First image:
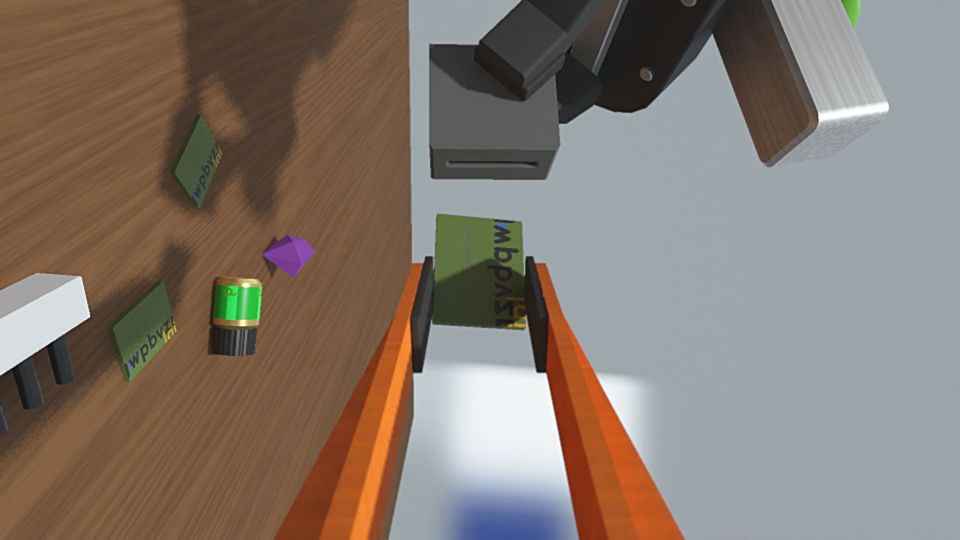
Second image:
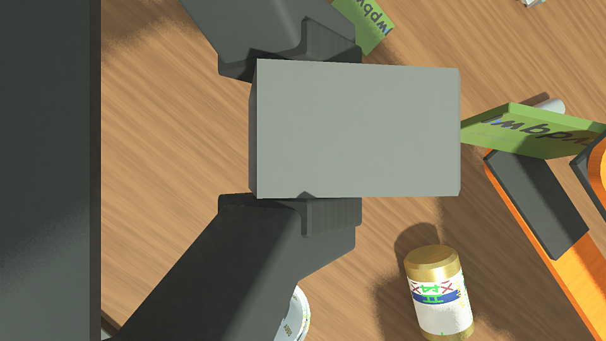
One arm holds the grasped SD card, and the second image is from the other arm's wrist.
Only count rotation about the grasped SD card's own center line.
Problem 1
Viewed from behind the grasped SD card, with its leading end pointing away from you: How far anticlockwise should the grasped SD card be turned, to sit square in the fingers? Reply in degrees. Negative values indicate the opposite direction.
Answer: 10
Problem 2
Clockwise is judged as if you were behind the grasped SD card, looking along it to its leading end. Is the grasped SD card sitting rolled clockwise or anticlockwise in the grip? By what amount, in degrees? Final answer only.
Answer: Clockwise, 10°
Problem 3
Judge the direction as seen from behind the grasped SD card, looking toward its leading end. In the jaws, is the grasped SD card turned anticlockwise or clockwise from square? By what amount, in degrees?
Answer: Clockwise, 10°
